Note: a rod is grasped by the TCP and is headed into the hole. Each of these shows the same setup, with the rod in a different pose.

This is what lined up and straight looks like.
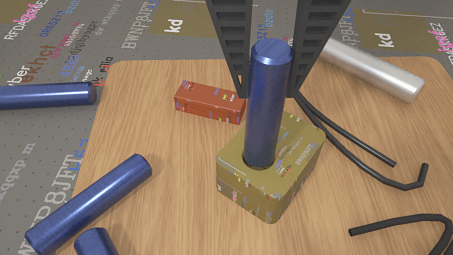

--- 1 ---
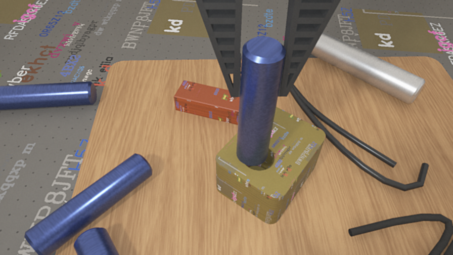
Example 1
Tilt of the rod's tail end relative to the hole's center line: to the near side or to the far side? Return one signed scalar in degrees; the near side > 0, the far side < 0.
0
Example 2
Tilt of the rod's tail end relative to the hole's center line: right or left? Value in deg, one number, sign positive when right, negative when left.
0
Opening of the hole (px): [258, 156]
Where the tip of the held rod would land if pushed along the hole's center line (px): [251, 156]
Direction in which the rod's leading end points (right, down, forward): [-0.03, 0.65, 0.76]

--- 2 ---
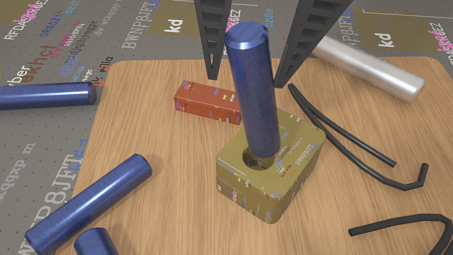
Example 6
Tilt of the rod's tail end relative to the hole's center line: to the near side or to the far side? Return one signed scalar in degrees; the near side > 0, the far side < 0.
2
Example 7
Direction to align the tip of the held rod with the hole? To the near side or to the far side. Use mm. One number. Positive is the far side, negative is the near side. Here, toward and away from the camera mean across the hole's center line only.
0.0
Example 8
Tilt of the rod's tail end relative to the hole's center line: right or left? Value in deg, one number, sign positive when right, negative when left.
-11
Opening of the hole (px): [258, 156]
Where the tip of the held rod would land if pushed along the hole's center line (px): [263, 157]
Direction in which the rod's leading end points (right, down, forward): [0.17, 0.65, 0.74]

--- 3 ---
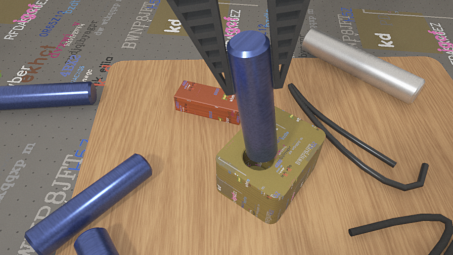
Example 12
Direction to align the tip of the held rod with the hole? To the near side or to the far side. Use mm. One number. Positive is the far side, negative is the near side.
-0.4
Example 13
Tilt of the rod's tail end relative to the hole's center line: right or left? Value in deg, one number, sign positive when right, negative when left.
-9
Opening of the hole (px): [258, 156]
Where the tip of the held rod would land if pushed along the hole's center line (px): [261, 156]
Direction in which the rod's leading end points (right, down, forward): [0.14, 0.66, 0.74]

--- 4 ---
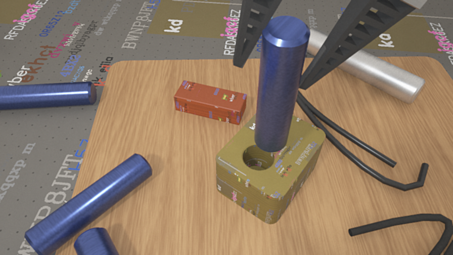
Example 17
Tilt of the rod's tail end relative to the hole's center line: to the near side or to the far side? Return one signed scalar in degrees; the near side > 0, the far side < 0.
5
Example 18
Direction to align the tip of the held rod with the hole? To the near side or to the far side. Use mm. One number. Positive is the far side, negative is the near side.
-1.6
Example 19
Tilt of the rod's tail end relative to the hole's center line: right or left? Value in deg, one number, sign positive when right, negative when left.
-1
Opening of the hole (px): [258, 156]
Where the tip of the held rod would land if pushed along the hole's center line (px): [267, 156]
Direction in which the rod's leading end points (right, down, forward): [0.01, 0.59, 0.81]
